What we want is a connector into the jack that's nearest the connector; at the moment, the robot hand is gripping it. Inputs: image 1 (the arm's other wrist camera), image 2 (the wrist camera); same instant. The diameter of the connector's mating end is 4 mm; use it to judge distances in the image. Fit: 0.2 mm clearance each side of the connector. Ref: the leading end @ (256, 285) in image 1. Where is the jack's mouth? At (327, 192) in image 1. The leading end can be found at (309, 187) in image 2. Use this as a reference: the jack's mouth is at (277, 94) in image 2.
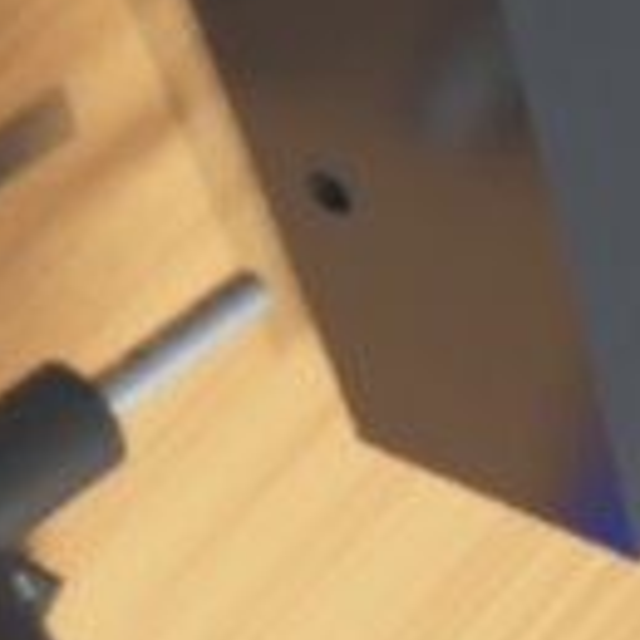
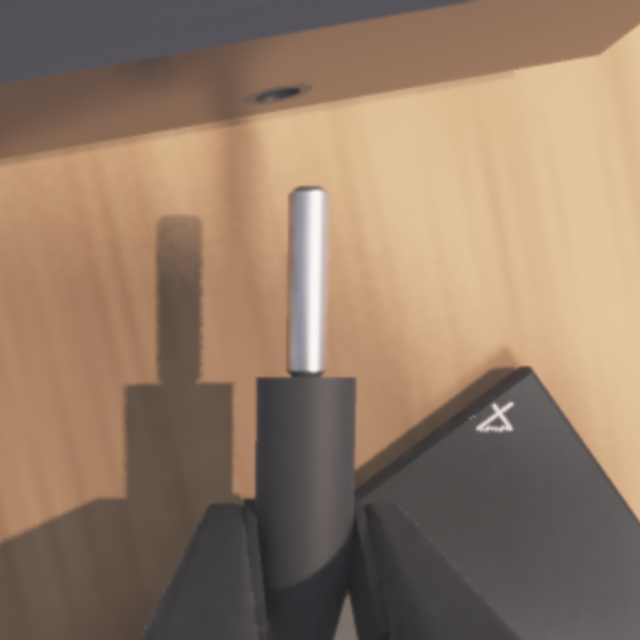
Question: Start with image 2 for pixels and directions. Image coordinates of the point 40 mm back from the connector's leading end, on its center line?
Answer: (302, 597)

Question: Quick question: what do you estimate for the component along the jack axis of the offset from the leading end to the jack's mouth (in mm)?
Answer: 9 mm

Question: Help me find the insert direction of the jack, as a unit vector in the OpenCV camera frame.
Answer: [-0.16, -0.98, -0.13]

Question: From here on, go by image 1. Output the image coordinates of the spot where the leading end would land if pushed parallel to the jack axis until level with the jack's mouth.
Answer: (336, 208)

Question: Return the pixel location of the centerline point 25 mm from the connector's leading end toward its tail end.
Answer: (11, 465)

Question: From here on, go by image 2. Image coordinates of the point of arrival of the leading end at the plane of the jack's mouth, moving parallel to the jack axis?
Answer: (294, 90)

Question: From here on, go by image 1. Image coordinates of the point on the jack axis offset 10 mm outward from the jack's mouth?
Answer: (238, 277)

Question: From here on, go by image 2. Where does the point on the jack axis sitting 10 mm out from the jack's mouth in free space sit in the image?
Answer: (293, 200)

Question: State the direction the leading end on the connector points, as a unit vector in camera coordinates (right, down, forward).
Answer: [0.00, -0.99, -0.14]

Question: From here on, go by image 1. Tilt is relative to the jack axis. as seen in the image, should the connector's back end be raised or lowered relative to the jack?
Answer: it should be lowered.

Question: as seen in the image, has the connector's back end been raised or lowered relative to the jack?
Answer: it's been raised.
